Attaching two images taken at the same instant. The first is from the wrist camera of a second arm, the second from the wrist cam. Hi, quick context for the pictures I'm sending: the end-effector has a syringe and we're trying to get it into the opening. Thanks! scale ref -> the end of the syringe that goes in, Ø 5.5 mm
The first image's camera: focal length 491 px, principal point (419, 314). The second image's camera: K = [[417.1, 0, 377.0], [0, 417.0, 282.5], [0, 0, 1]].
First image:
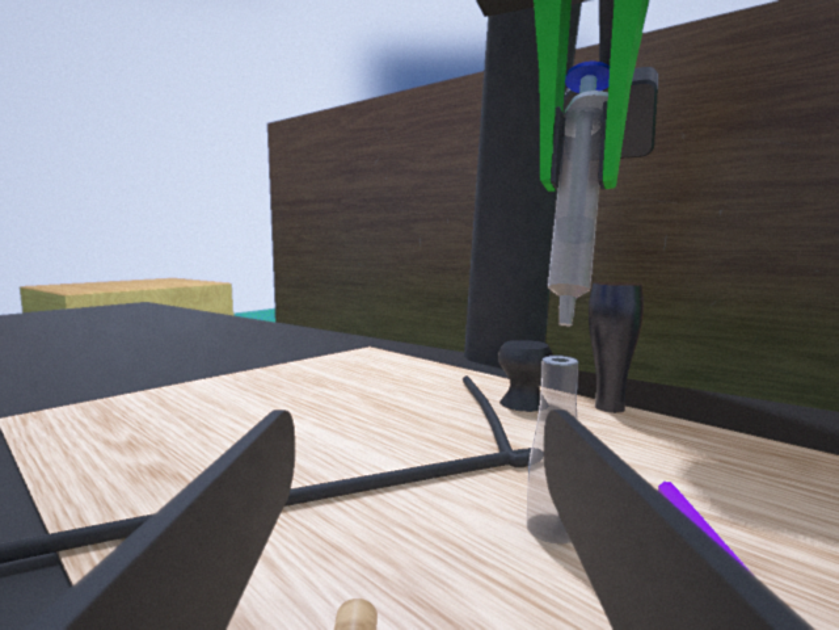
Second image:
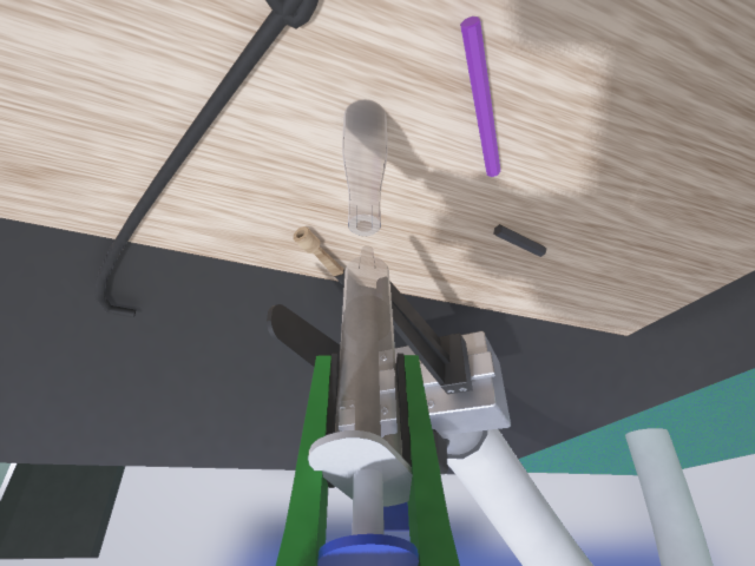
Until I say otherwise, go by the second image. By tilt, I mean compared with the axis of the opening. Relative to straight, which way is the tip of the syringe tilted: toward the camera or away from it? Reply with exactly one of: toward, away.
away
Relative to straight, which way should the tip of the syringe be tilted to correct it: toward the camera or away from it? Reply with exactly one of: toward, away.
toward
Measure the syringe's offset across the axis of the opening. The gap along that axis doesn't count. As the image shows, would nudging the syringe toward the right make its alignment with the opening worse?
Yes
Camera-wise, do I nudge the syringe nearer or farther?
farther
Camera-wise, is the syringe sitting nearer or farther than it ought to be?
nearer
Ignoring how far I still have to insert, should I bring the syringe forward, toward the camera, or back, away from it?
I should bring it back.
